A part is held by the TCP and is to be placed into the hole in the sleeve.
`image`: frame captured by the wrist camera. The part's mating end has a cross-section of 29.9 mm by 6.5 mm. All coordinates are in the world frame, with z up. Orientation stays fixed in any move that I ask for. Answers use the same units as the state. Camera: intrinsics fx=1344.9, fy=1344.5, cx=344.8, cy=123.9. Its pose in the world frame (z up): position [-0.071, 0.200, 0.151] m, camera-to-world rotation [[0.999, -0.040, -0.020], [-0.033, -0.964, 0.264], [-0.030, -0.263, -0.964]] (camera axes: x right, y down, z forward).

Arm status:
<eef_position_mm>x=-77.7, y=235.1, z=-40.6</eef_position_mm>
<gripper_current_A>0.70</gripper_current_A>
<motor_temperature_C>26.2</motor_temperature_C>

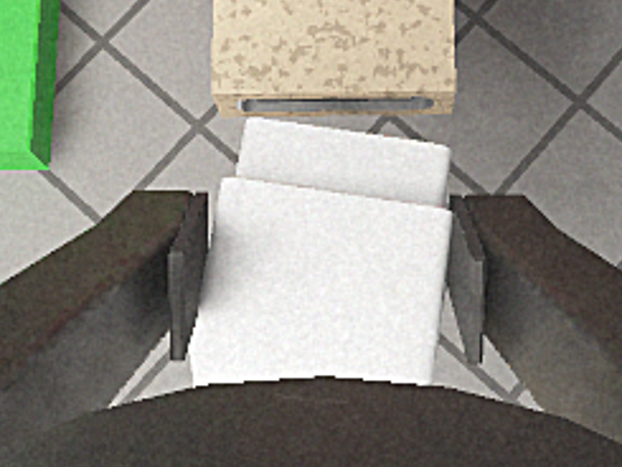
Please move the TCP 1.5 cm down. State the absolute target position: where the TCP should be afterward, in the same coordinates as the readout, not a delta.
x=-77.7, y=235.1, z=-55.6
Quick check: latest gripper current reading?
0.70 A
